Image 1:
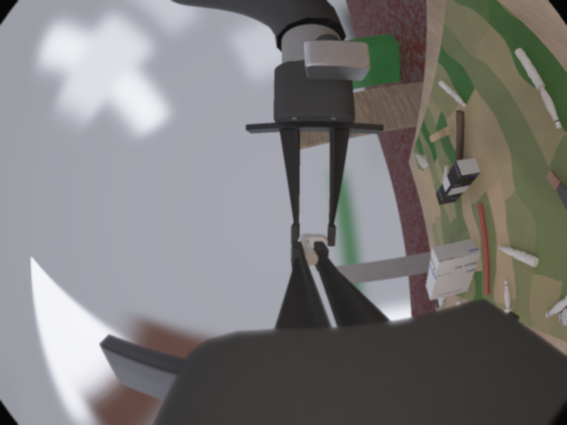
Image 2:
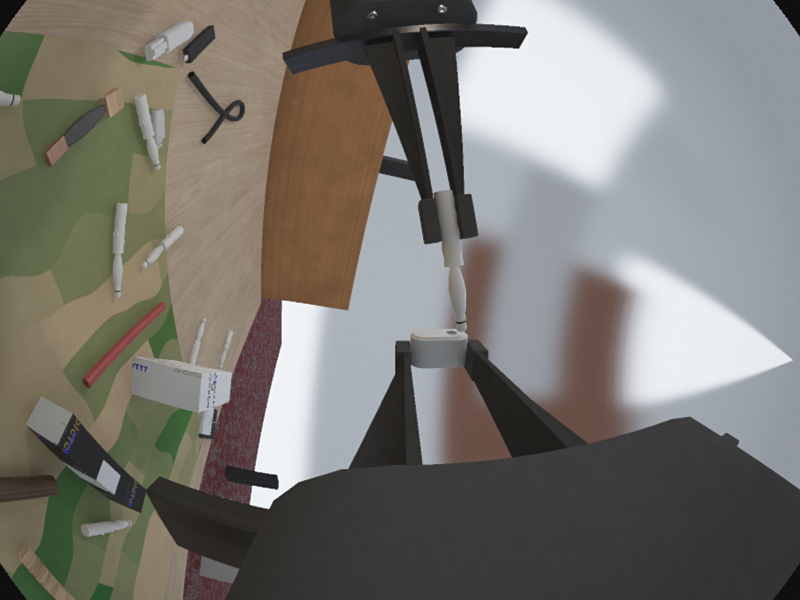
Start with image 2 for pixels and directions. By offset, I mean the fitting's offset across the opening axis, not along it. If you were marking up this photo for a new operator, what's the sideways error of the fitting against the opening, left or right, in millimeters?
Right, 4.9 mm
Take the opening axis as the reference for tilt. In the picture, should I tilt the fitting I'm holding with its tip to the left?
Yes
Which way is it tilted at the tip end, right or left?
right
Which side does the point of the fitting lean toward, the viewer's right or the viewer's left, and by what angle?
The viewer's right, 10°
